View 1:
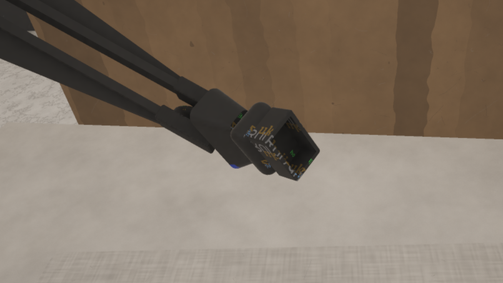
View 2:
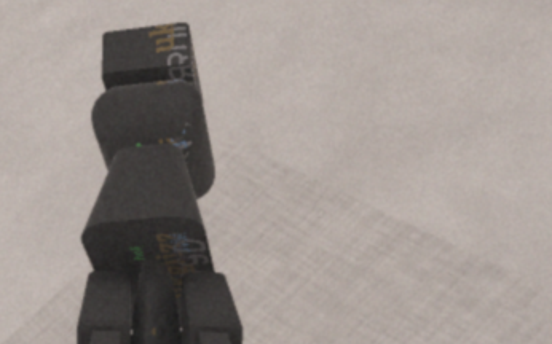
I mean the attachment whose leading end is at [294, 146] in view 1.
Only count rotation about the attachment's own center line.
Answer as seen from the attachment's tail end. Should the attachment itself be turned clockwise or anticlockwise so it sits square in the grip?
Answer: Clockwise

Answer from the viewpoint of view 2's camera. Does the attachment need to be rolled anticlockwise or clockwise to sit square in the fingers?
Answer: Clockwise

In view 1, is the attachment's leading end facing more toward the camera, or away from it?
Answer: Toward

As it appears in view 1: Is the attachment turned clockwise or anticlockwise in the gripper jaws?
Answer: Clockwise
